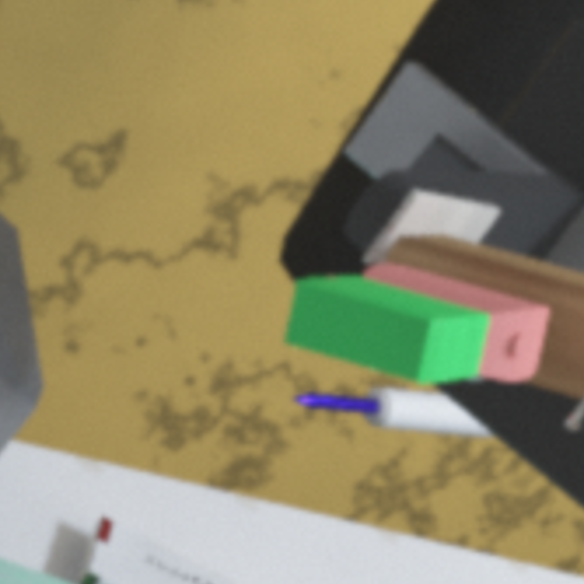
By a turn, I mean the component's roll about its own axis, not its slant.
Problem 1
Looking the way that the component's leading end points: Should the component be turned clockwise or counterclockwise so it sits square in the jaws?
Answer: Counterclockwise
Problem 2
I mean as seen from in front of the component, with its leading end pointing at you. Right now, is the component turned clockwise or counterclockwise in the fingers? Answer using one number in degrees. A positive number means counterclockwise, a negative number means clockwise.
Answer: +23
